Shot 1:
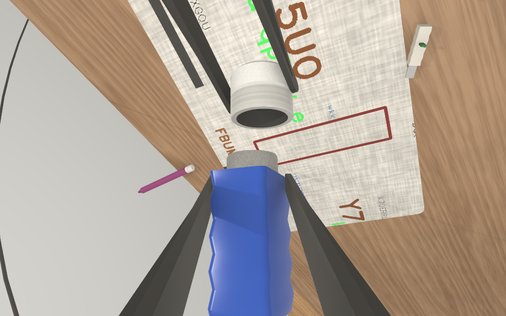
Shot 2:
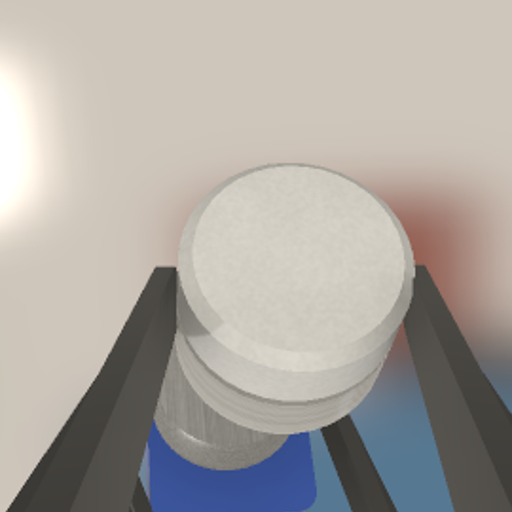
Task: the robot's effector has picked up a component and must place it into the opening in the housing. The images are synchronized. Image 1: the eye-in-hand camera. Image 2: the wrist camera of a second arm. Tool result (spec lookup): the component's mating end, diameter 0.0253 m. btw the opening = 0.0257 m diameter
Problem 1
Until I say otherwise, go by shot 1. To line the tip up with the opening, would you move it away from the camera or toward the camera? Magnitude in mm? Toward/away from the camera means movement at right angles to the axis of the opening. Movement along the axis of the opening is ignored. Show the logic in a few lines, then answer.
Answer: Shot 1: tip at [252, 156], opening at [262, 119]
Shot 2: tip at [229, 374], opening at [280, 333]
Let g be the gap along the axis, d the offset away from shot 1's camera, and s the offset to the right in shot 1
s ≈ -5.4 mm
In shot 1 it looks 18.2 mm out along the axis: 0.93 g + 0.36 d + 0.01 s = 18.2
In shot 2 it looks 8.4 mm out along the axis: 0.44 g - 0.7 d - 0.57 s = 8.4
Solving: g = 18.2 mm, d = 3.8 mm
=> 3.8 mm toward
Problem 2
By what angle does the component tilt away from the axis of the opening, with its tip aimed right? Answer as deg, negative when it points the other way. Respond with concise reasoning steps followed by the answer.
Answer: Tip at [252, 156]
50 mm back along its center line: [254, 262]
If it were straight, that would be at [254, 262]
The difference has a component of 0.1 px right
At about 2.19 px/mm, that's 0.1 / 2.19 = 0.0 mm
Its back end leans asin(0.0 / 50) = 0° that way
=> 0
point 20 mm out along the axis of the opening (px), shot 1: [263, 157]
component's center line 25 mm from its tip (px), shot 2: [221, 429]
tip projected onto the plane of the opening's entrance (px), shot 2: [236, 326]
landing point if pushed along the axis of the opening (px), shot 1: [251, 122]
